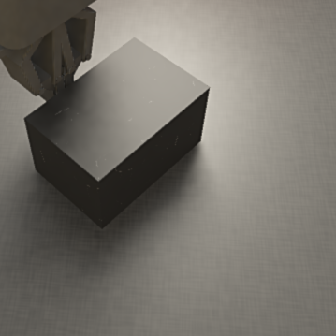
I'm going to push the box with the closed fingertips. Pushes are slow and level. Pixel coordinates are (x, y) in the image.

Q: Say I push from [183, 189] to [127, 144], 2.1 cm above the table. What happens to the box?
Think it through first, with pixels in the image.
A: In the image, it goes mostly left.
The center of mass is at [118, 130]. Projected to the push's height, it's at [118, 137].
The push's line passes through the center of mass.
Pushing left, through the center of mass, slides it with almost no turn.
Answer: It slides along with almost no turn.
